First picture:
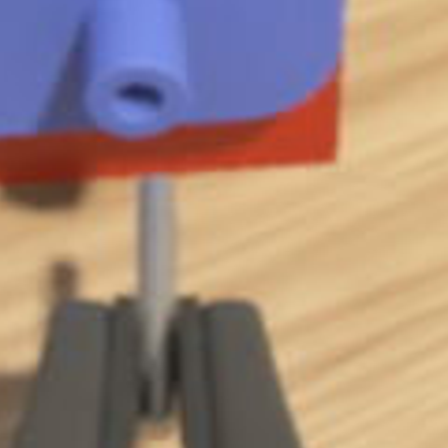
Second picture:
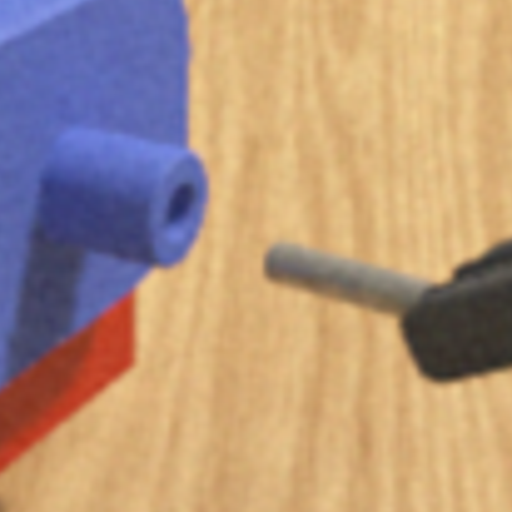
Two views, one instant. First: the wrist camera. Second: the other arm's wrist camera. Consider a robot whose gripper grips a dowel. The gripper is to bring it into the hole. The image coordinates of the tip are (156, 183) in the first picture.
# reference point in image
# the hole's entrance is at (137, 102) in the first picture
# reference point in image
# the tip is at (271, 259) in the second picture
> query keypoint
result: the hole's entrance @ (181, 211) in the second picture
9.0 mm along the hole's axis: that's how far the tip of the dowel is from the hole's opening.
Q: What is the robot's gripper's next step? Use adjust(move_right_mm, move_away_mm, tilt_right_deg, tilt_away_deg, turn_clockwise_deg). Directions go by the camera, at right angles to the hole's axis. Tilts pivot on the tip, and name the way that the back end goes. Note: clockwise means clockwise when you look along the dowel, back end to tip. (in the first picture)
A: adjust(-1.6, -3.6, 3, 0, 0)
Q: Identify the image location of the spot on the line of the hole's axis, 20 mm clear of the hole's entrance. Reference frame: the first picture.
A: (145, 242)
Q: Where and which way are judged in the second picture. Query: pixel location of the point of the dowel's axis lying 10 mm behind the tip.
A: (366, 286)
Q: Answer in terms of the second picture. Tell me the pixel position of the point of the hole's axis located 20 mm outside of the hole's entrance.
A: (374, 256)
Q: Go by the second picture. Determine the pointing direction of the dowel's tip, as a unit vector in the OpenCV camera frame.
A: [-0.78, -0.28, 0.55]
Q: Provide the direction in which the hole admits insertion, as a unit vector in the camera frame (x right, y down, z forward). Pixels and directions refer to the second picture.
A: [-0.81, -0.25, 0.52]
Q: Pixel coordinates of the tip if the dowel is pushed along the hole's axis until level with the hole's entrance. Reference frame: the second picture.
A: (188, 239)
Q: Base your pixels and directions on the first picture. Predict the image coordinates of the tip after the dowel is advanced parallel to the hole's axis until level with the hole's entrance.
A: (152, 124)
